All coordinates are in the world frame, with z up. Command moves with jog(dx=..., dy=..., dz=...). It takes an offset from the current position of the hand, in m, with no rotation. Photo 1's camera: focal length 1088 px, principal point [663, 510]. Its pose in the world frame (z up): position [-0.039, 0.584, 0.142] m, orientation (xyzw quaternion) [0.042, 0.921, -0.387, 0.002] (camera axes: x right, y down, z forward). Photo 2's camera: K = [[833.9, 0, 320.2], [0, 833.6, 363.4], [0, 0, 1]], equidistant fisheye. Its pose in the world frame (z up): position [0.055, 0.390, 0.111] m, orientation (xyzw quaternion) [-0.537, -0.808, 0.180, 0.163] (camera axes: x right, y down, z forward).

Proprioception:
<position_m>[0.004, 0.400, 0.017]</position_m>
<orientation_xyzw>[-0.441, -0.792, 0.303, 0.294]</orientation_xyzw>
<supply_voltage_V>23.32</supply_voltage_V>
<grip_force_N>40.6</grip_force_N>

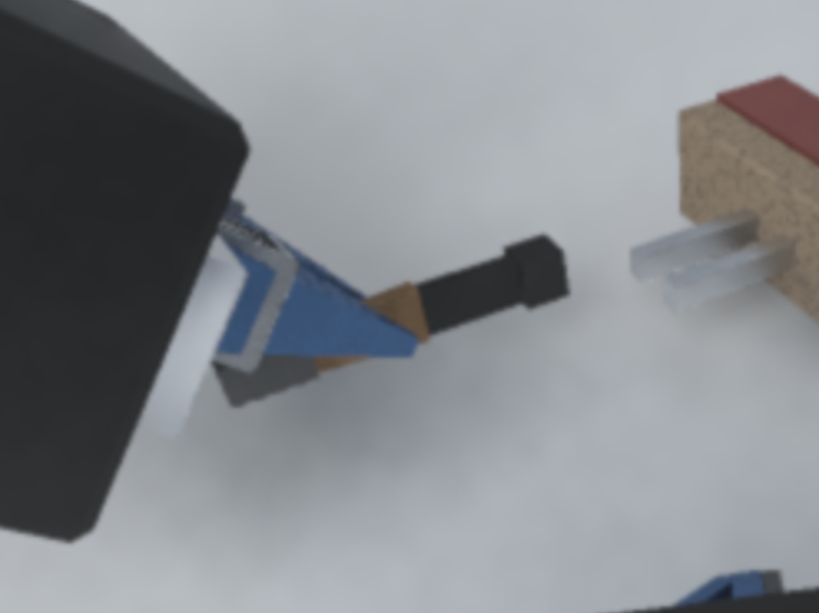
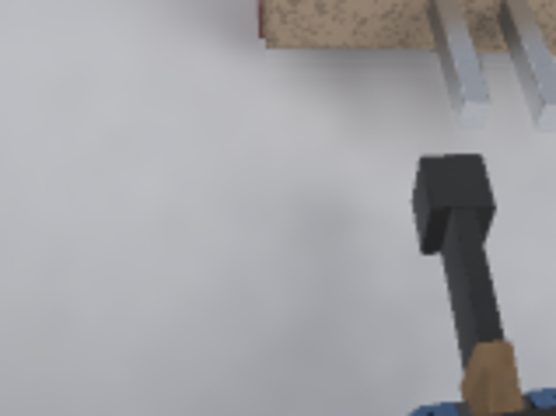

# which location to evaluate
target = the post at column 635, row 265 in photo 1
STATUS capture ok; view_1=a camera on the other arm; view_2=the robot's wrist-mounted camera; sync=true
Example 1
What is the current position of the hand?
[0.004, 0.400, 0.017]
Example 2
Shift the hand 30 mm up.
jog(dx=0.000, dy=0.000, dz=0.030)
